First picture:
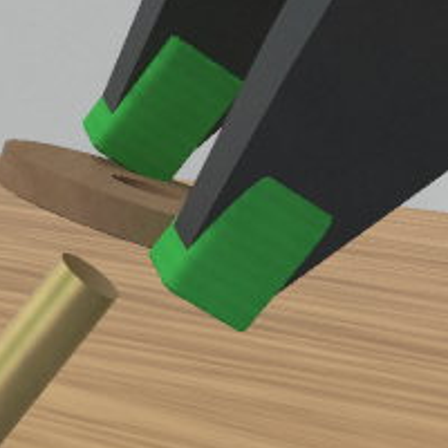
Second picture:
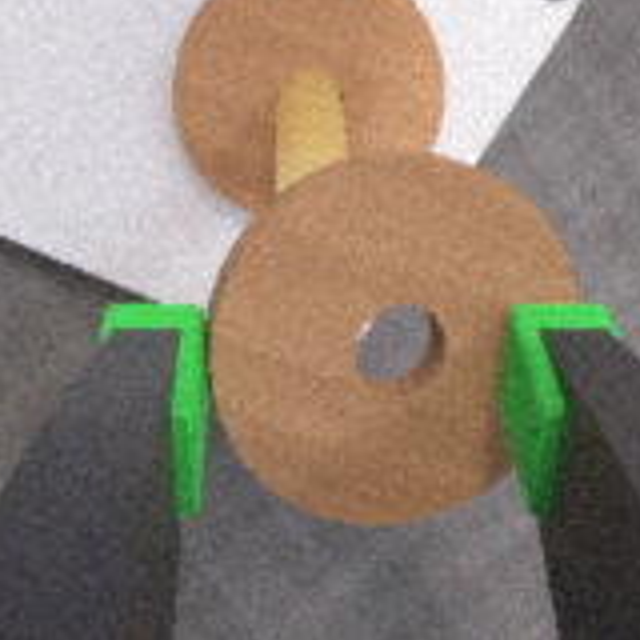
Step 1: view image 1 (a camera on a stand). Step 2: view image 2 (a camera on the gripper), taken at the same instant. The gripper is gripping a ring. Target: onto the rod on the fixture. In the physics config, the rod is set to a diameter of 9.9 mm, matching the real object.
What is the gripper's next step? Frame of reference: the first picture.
Tilt the ring's back end 19° right and 5° toward the camera, pivoting on its leading end. Shift the ring 9 mm toward the camera. Then push it straight on.
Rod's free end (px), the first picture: (90, 275)
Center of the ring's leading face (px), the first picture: (134, 221)
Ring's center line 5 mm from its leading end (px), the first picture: (146, 188)
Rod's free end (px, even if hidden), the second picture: (318, 271)
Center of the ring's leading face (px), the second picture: (386, 337)
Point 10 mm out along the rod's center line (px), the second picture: (320, 316)
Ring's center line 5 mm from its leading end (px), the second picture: (400, 350)
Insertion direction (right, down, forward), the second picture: [0.00, -0.59, 0.81]
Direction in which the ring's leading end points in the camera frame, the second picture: [-0.22, -0.34, 0.91]
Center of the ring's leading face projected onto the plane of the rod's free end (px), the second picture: (381, 300)
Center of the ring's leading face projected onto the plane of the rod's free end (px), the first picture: (101, 264)
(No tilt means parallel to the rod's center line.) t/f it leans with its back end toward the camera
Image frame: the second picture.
true
